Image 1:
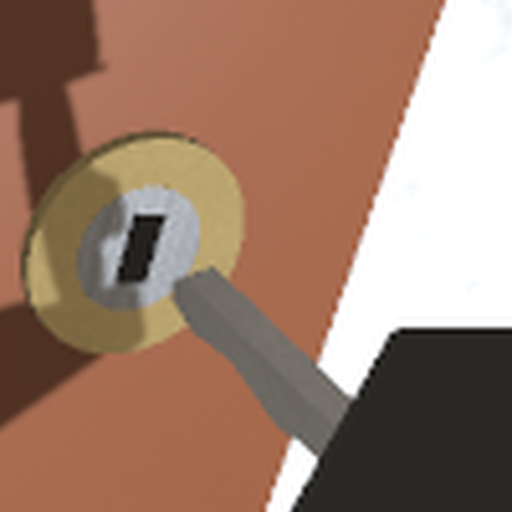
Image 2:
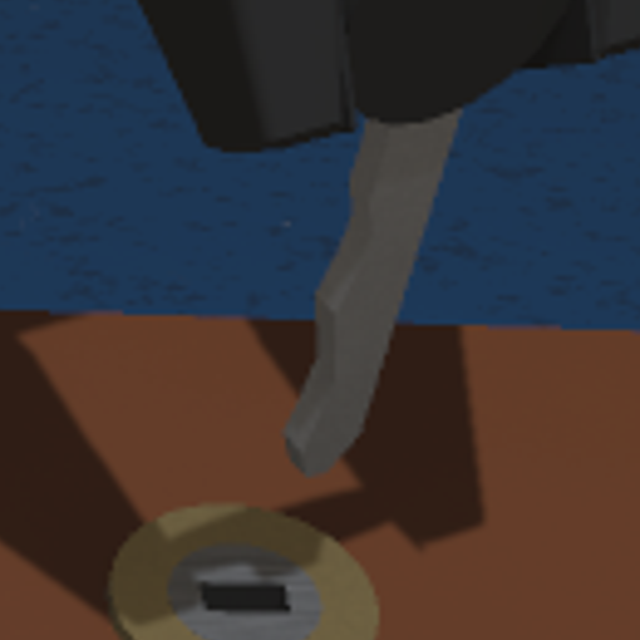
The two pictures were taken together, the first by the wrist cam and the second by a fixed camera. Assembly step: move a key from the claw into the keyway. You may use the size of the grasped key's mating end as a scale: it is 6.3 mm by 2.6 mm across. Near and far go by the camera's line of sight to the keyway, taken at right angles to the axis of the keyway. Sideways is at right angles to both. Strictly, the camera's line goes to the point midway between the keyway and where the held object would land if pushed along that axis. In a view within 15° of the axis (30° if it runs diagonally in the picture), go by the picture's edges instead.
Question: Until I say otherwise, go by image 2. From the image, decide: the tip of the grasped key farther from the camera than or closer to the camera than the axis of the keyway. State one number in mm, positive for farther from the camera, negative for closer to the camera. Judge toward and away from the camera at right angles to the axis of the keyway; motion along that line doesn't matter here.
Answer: 3.4

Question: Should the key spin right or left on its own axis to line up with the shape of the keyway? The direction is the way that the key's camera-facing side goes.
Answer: left

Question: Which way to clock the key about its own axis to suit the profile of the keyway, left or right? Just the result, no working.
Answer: left

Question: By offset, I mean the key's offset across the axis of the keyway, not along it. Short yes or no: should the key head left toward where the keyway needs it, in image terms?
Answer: Yes

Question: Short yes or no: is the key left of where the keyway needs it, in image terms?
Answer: No

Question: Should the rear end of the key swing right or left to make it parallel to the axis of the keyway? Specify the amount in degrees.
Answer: 0°

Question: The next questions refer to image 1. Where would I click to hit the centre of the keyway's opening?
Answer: (139, 249)

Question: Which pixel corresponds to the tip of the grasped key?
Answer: (185, 285)

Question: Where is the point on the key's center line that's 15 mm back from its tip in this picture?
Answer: (281, 382)

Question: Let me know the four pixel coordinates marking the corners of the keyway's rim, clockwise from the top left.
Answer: (134, 213), (165, 215), (144, 284), (113, 283)

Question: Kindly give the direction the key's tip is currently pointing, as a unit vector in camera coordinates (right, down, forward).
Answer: [-0.60, -0.34, 0.72]

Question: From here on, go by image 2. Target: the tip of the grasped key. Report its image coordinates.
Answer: (307, 464)

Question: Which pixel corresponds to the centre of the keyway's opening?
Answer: (244, 598)

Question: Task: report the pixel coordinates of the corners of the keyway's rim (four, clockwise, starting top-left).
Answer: (198, 582), (285, 584), (290, 614), (204, 611)

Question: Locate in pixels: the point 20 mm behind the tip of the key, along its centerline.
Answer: (371, 250)

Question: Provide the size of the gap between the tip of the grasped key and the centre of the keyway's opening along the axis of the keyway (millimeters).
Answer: 11.5

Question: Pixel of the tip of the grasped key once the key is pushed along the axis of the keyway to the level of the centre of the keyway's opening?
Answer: (273, 575)

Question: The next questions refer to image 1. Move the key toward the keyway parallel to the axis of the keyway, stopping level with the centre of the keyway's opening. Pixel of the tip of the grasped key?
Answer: (122, 221)
